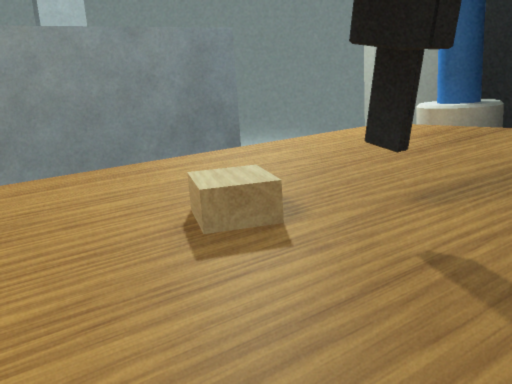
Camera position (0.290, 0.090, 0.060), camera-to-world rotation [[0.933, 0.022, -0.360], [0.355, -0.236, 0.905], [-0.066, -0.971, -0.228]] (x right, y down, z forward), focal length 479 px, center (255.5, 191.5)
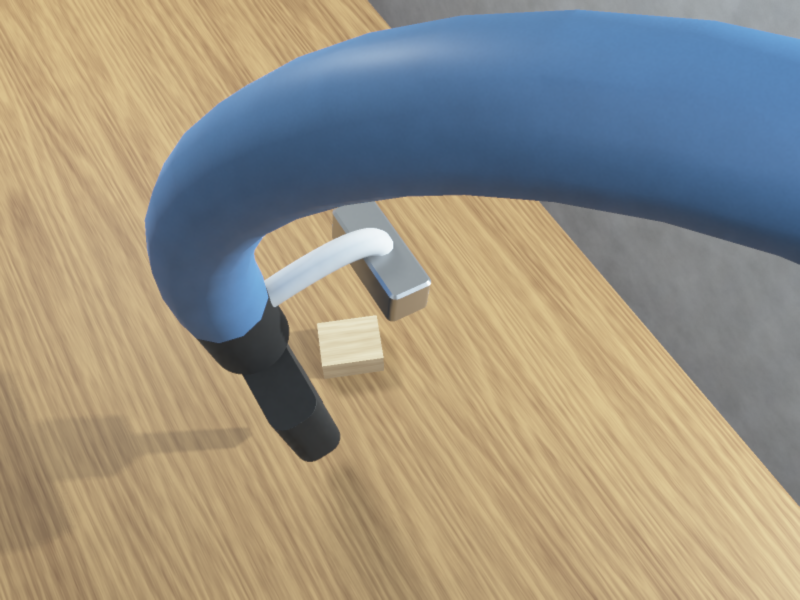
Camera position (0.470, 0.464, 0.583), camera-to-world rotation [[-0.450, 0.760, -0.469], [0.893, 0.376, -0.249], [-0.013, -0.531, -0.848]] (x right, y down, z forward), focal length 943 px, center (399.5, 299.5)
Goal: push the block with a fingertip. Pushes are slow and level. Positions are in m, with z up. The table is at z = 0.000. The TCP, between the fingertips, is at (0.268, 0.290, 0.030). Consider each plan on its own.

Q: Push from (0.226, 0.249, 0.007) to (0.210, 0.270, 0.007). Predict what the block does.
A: It slides along with almost no turn.

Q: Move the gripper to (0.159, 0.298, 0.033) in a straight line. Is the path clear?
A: Yes

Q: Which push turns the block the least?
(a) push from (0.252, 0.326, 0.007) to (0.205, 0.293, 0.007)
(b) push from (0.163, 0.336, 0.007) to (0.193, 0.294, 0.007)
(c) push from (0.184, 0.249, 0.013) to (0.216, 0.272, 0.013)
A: (b)

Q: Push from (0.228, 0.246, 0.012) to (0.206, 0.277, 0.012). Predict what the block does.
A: It slides along with almost no turn.

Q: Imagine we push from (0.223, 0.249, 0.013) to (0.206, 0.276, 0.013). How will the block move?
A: It slides along with almost no turn.

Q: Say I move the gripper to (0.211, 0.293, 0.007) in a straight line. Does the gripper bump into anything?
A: Yes.

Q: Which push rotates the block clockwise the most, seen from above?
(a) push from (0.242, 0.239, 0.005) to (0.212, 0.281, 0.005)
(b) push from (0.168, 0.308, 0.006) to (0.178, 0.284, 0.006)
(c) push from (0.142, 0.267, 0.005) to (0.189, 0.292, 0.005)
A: (c)

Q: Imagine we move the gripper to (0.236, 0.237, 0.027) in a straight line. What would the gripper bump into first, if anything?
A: Nothing

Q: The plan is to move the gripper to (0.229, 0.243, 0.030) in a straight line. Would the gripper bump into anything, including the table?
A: No.
